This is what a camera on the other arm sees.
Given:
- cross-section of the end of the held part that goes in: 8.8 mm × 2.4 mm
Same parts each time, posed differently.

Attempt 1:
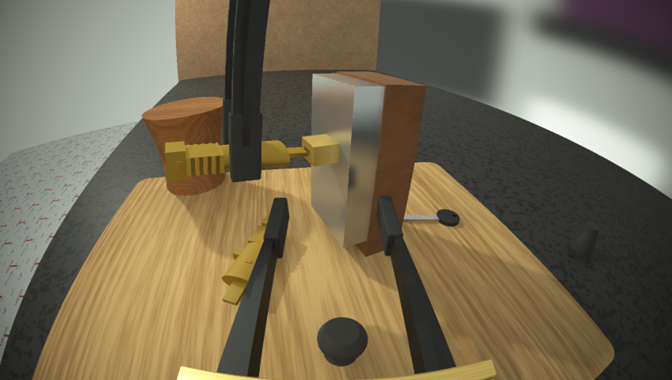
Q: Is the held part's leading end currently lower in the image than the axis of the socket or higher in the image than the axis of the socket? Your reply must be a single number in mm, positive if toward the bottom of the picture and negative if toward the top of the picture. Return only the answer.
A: 0.1
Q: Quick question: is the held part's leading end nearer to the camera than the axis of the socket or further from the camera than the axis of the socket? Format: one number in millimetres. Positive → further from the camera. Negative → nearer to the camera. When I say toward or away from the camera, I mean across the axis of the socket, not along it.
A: 2.2
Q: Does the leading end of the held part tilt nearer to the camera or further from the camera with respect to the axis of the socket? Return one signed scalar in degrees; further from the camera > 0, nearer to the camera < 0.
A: 8
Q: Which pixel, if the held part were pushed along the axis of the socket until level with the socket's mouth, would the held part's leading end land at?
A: (306,151)
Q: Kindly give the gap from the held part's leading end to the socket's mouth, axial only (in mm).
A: 0.9 mm

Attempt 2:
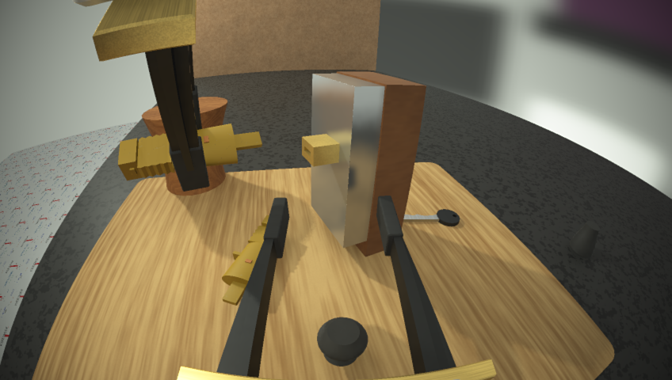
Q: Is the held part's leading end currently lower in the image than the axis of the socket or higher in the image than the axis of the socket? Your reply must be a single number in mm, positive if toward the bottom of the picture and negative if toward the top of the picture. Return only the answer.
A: -9.9
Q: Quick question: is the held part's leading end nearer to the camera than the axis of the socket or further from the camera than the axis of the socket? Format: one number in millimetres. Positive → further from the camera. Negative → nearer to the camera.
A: 1.4
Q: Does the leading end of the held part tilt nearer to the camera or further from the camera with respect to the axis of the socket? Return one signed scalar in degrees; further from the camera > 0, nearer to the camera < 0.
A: 0
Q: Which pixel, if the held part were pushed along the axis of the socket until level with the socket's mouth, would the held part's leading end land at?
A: (304,133)
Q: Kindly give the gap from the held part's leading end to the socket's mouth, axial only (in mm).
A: 24.3 mm

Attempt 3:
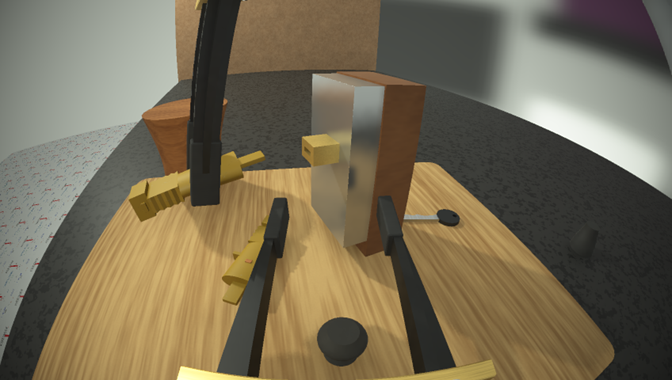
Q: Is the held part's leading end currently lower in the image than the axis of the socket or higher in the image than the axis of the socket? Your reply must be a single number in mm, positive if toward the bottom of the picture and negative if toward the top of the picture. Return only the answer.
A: -1.5
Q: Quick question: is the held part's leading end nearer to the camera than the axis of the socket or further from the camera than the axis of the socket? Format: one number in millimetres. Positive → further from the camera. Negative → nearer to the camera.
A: 3.2
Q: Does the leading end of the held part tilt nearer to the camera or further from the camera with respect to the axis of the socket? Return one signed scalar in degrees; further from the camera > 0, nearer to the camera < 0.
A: -1
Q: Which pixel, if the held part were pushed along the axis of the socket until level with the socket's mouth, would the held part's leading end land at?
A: (305,148)
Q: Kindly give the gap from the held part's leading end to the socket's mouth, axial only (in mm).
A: 23.7 mm

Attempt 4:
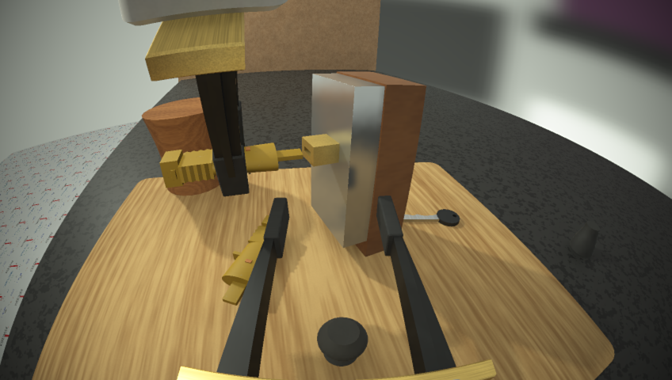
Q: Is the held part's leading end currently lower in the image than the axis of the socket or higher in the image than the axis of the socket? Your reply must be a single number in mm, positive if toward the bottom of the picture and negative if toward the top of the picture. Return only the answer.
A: 0.8
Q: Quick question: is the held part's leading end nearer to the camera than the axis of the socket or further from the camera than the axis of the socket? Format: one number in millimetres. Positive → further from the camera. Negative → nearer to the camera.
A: -2.0
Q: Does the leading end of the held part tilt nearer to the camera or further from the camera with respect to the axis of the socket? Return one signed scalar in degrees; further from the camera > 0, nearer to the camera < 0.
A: -8
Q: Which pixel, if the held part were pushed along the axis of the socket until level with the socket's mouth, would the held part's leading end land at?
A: (308,152)
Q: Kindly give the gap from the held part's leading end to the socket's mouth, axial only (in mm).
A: 4.1 mm

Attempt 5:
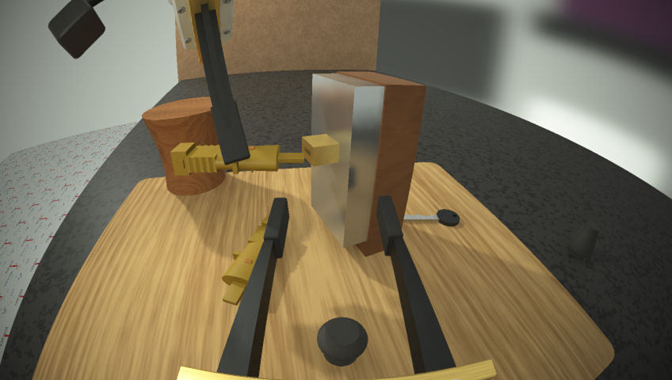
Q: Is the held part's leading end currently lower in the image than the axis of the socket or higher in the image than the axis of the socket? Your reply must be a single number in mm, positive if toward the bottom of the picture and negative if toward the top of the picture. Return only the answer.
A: 3.2
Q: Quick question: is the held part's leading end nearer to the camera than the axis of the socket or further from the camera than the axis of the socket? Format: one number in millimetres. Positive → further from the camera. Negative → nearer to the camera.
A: -1.3
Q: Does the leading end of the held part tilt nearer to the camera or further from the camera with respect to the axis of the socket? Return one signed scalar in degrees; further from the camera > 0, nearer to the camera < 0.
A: -19
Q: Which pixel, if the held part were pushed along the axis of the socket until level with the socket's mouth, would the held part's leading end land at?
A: (309,157)
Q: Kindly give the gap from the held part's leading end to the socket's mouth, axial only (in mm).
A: 2.7 mm

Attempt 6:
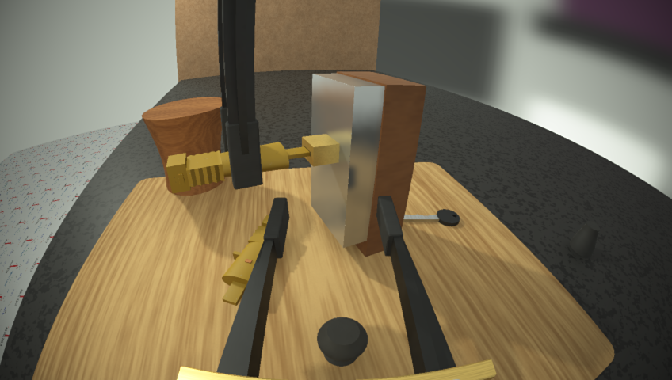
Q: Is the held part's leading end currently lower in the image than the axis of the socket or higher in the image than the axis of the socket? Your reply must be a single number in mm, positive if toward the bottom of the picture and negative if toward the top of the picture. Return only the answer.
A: 0.0
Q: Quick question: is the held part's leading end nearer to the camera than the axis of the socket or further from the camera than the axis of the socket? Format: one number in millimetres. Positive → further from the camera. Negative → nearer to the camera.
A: 0.0
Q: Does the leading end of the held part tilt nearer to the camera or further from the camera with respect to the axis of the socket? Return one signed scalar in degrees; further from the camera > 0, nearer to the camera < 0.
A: 0
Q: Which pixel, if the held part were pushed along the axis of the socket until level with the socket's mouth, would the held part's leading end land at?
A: (307,151)
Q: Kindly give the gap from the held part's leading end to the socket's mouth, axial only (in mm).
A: 0.1 mm

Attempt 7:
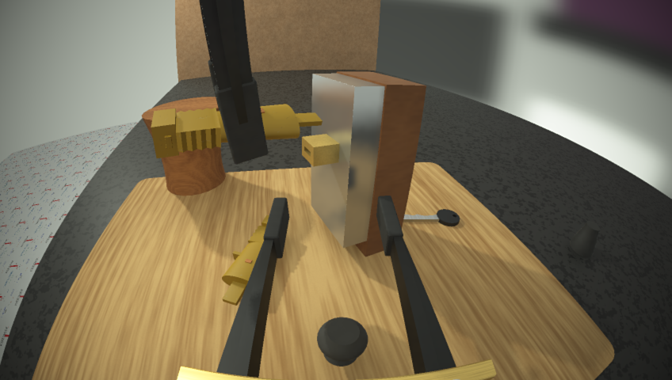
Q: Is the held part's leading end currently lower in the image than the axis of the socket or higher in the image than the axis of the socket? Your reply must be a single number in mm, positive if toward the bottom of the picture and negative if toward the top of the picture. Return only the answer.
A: -15.5
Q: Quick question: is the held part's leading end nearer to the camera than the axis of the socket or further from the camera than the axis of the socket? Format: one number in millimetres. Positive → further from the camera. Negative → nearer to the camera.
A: -21.6
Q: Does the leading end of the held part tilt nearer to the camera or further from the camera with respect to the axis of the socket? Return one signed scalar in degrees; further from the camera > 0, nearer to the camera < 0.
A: 3
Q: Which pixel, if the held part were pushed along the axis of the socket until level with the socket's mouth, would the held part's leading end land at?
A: (319,118)
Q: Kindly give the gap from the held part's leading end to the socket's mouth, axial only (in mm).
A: 0.3 mm

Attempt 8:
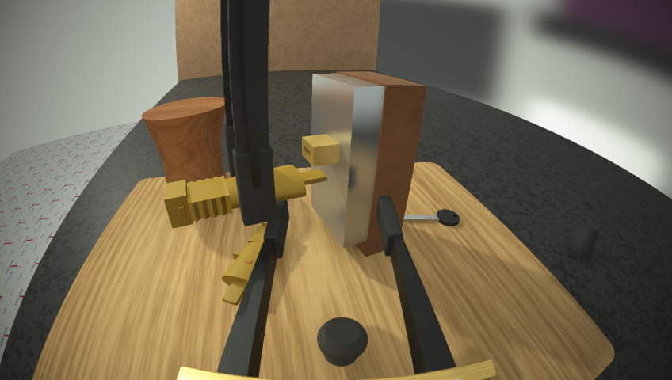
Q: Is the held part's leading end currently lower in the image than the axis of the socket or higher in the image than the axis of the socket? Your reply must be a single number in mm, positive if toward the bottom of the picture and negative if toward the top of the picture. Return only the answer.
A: 13.1
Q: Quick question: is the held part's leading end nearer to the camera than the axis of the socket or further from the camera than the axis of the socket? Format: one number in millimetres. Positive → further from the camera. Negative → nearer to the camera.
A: -18.2
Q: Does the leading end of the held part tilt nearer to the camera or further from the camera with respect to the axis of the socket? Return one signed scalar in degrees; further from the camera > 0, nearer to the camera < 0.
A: 2
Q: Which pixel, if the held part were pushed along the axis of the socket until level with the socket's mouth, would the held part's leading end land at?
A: (323,174)
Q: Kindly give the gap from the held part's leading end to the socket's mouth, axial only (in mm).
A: 0.3 mm
